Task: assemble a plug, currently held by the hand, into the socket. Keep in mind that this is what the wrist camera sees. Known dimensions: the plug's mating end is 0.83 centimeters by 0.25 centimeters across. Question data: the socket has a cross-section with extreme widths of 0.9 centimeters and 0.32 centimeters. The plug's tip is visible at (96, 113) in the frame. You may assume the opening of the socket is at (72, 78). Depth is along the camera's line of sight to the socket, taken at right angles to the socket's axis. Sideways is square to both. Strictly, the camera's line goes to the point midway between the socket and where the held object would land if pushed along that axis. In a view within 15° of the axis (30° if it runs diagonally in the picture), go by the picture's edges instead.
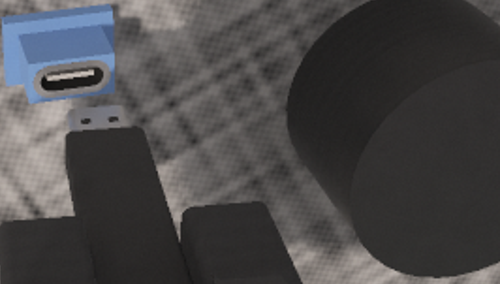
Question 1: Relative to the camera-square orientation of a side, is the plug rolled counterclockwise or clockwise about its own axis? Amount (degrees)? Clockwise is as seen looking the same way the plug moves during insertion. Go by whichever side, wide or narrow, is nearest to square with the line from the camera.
Clockwise, 11 degrees
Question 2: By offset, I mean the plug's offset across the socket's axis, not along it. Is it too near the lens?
No
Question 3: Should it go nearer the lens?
Yes
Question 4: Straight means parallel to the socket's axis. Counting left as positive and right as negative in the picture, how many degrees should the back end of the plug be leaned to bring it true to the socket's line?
-6°
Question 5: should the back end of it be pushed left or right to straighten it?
right
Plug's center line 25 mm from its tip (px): (129, 246)
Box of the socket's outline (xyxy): [40, 66, 103, 91]
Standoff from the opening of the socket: 4.3 mm
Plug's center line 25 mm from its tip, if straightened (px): (152, 244)
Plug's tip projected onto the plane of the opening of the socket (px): (88, 95)
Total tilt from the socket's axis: 6 degrees
